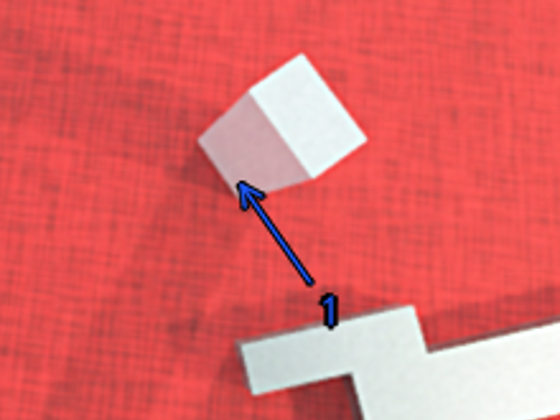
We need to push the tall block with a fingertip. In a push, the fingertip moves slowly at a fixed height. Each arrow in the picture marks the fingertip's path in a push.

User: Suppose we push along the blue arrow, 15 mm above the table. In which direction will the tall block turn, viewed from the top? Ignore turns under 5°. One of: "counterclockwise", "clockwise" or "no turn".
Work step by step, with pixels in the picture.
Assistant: The push goes from [310, 282] to [241, 185].
In the picture, it goes mostly up.
The center of mass is at [265, 139]. Projected to the push's height, it's at [245, 152].
The push's line passes left of the center of mass.
Pushing up, left of the center of mass, turns it clockwise.
Answer: clockwise
